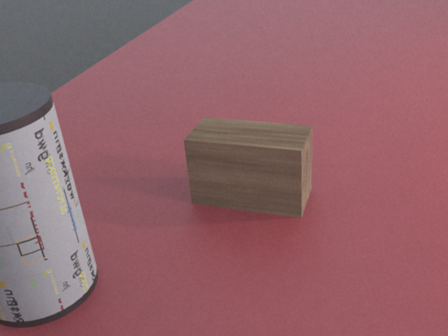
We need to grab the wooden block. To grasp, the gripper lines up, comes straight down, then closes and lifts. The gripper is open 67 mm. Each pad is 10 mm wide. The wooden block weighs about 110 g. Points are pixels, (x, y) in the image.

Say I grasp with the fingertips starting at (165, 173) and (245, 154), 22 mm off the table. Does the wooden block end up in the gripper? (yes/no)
no
